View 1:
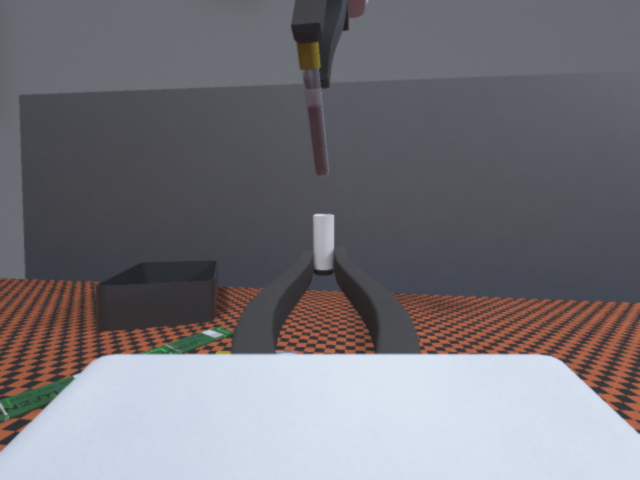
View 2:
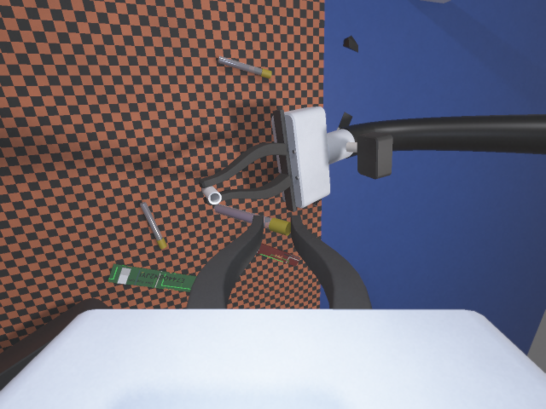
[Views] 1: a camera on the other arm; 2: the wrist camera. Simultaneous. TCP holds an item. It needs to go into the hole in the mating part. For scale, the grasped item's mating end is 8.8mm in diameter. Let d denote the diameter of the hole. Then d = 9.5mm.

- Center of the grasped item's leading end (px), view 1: [322, 174]
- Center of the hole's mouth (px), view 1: [323, 215]
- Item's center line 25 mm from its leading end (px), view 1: [317, 134]
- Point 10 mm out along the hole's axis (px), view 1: [323, 198]
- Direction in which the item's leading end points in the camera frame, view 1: [0.11, 0.78, 0.61]
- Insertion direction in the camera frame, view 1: [0.00, 0.99, 0.12]
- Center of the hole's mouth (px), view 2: [215, 198]
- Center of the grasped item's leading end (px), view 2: [216, 208]
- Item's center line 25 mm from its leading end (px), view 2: [238, 214]
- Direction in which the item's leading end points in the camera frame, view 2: [-0.84, -0.19, 0.50]
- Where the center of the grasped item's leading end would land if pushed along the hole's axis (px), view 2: [210, 200]
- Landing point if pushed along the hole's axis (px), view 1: [322, 214]
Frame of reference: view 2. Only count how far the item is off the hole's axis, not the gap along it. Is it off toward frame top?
No
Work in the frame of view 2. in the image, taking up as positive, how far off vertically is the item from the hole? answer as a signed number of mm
-1.6 mm
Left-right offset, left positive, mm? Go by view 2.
4.4 mm
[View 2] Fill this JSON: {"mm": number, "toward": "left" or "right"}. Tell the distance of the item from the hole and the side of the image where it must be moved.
{"mm": 4.4, "toward": "right"}
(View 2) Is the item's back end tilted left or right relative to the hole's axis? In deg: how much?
32 degrees right
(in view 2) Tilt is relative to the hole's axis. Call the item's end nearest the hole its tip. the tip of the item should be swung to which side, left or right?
right
